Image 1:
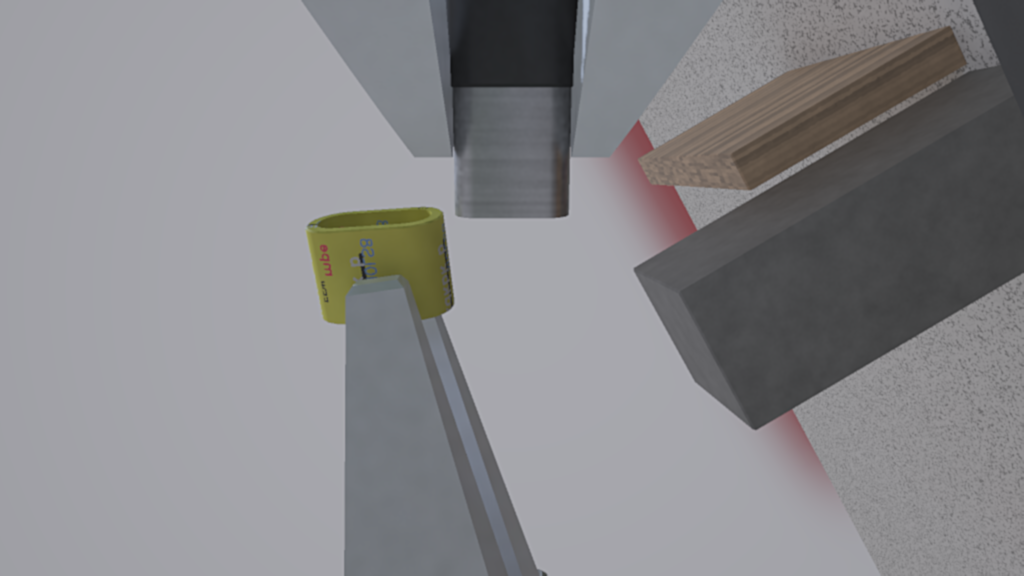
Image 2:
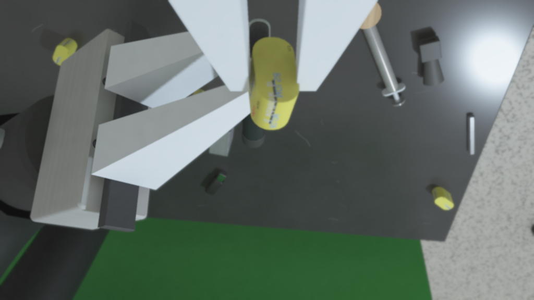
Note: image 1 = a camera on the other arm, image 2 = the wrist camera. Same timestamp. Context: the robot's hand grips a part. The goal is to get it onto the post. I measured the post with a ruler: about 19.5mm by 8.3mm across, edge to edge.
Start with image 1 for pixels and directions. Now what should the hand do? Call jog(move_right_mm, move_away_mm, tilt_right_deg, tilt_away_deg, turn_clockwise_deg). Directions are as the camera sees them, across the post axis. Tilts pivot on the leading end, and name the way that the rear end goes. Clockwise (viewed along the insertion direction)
jog(23.8, -5.3, -6, -4, 6)
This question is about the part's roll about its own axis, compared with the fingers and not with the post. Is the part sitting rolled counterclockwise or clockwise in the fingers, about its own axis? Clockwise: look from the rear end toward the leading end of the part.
counterclockwise
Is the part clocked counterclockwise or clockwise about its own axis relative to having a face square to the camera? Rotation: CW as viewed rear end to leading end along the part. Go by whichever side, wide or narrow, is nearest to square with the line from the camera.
counterclockwise
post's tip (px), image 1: (511, 213)
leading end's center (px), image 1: (374, 218)
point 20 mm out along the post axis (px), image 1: (511, 325)
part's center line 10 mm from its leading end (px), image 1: (382, 272)
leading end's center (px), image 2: (268, 98)
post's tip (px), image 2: (259, 40)
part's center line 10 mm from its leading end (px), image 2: (272, 81)
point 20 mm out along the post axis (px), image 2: (261, 4)
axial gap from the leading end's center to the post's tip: 1.4 mm
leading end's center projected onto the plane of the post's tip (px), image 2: (267, 100)
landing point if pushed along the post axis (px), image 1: (373, 210)
